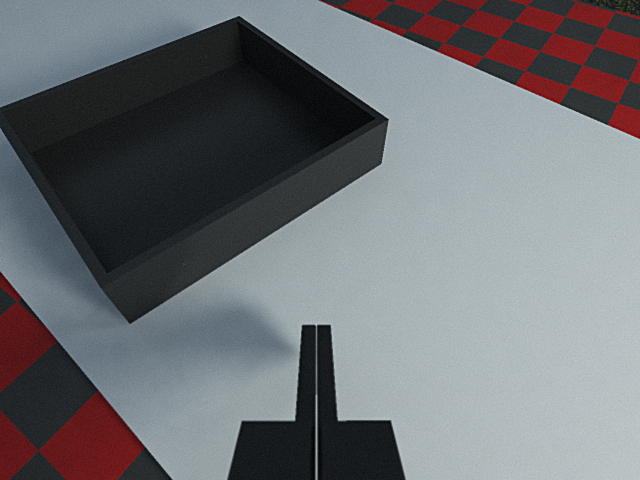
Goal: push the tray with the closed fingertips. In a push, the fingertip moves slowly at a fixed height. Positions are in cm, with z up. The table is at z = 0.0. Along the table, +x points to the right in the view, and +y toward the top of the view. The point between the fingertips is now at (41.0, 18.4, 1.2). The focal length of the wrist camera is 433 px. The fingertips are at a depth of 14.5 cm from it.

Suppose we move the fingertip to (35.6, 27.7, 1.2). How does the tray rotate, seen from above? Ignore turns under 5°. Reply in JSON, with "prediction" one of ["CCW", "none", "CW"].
{"prediction": "none"}

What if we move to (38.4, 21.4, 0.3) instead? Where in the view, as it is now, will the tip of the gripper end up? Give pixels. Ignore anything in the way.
(248, 282)
